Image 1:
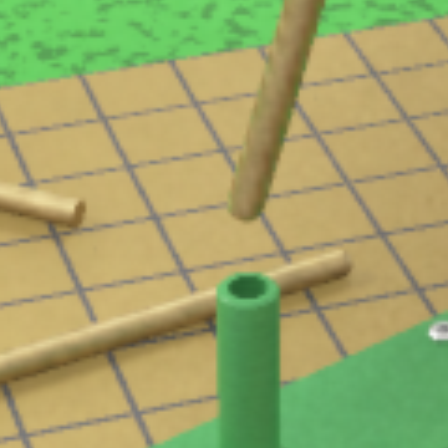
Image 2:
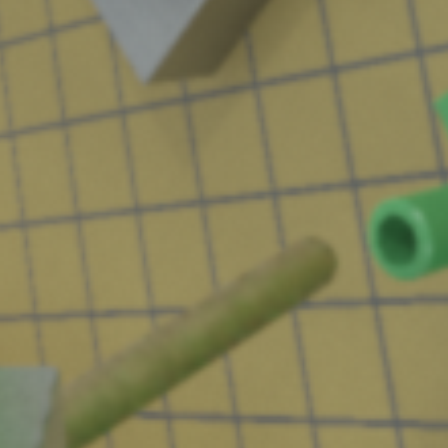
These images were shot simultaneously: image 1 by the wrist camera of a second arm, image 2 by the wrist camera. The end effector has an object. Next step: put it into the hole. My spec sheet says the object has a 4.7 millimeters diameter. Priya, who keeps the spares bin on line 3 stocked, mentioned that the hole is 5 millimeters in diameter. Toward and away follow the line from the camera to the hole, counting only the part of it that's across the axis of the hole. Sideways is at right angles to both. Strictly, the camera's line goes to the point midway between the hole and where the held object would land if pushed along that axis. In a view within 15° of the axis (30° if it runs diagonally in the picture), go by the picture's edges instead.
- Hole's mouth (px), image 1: (247, 287)
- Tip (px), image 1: (241, 218)
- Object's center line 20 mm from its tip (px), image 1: (282, 76)
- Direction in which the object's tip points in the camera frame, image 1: [-0.26, 0.89, 0.37]
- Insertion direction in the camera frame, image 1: [-0.01, 0.92, 0.40]
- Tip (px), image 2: (328, 252)
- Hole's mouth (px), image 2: (396, 240)
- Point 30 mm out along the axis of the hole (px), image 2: (155, 308)
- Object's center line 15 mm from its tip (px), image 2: (207, 331)
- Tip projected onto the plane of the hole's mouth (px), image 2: (397, 233)
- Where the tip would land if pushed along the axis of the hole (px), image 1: (242, 287)
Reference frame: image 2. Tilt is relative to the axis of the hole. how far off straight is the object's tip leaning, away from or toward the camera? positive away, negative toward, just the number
-6°
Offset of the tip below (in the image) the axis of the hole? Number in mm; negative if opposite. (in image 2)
-1
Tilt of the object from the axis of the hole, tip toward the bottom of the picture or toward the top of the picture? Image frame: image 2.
Up
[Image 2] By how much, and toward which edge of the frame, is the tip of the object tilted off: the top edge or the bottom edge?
13° toward the top edge
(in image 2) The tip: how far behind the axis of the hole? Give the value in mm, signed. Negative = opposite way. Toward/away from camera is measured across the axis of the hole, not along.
0
